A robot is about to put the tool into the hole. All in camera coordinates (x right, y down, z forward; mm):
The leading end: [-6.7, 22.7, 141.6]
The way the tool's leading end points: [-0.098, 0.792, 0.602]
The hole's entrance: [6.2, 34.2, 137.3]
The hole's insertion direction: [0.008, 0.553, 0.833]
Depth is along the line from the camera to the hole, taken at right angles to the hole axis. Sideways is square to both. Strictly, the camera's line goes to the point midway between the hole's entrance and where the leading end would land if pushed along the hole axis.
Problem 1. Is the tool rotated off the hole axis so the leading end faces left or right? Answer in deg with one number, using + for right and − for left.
-7

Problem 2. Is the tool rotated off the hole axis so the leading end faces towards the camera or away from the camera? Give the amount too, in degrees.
towards, 19 deg

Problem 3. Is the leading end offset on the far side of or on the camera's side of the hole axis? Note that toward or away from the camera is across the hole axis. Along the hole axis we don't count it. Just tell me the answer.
far side

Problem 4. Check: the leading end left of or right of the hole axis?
left
